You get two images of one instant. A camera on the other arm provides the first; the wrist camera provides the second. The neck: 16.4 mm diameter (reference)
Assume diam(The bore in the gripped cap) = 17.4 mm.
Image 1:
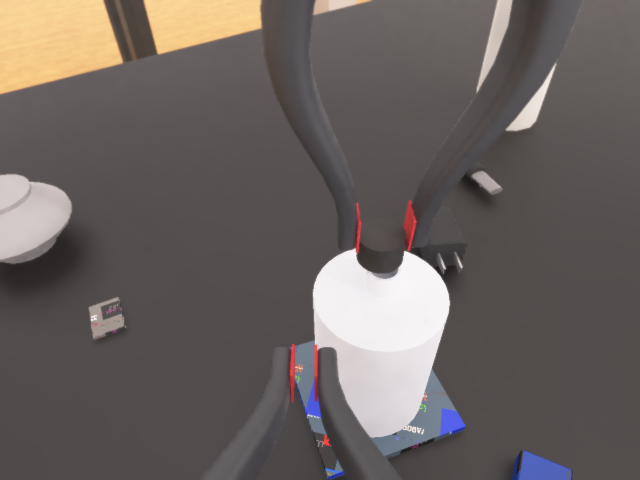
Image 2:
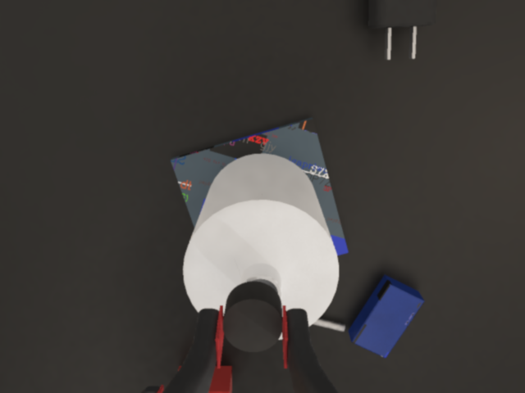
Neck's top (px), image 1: x=383, y=267
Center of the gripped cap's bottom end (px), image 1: x=379, y=256
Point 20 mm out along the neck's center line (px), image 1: x=387, y=235
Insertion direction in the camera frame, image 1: [0.02, 0.71, 0.70]
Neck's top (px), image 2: x=260, y=294
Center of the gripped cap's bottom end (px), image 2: x=253, y=306
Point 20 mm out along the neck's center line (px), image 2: x=260, y=322
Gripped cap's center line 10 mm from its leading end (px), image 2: x=252, y=320
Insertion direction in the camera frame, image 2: [0.00, -0.29, 0.96]
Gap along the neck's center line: 7.8 mm
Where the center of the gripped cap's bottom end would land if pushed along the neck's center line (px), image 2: x=254, y=295
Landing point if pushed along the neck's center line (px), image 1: x=378, y=268
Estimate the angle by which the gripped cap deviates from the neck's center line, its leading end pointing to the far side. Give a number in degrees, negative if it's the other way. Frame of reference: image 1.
0
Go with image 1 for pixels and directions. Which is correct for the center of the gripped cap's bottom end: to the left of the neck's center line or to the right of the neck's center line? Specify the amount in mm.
2.3 mm left
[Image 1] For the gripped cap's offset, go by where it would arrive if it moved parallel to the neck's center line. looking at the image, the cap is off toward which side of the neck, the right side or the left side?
the left side
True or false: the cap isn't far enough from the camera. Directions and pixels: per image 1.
True
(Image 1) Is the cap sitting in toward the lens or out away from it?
in
